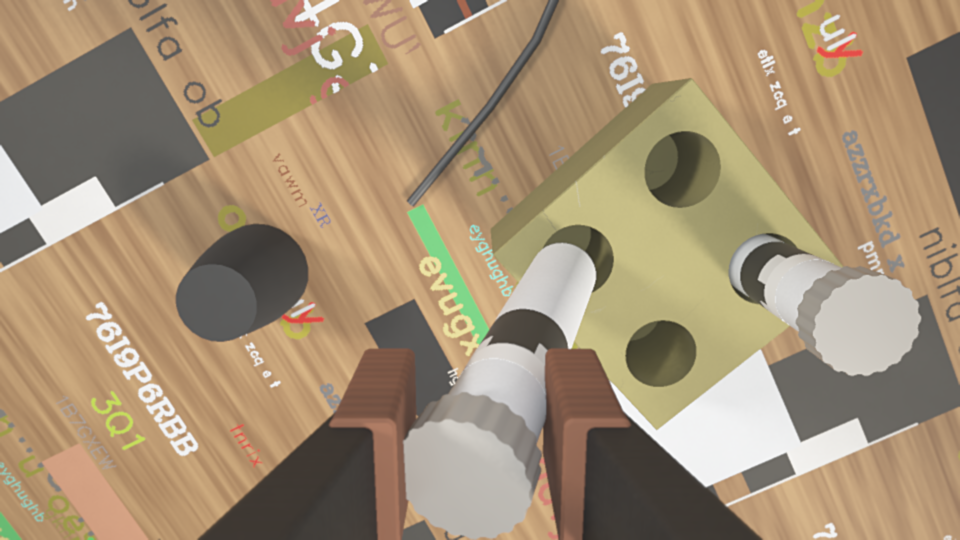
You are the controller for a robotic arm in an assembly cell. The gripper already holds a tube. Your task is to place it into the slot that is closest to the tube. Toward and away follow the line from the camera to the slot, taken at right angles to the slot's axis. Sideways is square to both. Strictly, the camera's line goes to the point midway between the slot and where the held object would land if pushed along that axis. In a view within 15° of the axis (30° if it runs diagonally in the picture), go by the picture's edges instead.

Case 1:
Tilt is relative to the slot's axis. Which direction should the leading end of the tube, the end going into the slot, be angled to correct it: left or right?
left

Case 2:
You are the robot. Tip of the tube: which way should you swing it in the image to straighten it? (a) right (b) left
b

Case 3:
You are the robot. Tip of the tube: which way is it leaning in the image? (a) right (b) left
a

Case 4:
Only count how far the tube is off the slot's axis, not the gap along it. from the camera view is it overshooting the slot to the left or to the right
to the left
